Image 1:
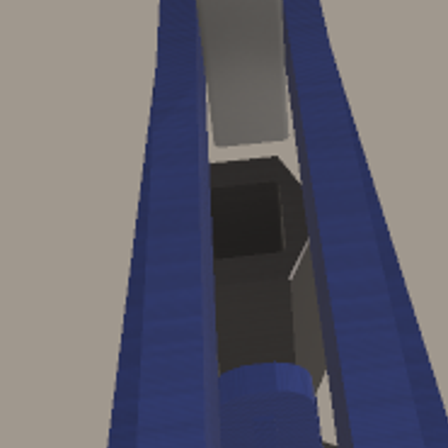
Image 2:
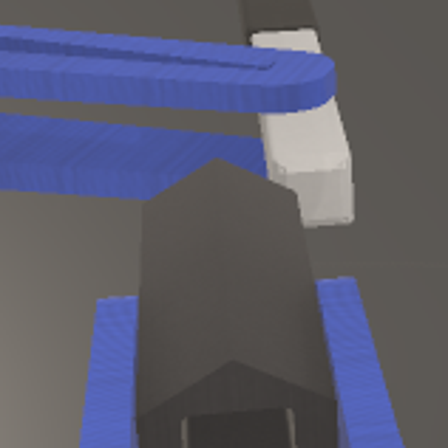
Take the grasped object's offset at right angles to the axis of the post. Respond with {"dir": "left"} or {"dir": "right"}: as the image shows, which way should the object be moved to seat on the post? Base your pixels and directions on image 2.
{"dir": "right"}

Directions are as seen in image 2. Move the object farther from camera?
No

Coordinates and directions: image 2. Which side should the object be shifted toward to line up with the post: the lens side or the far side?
the lens side
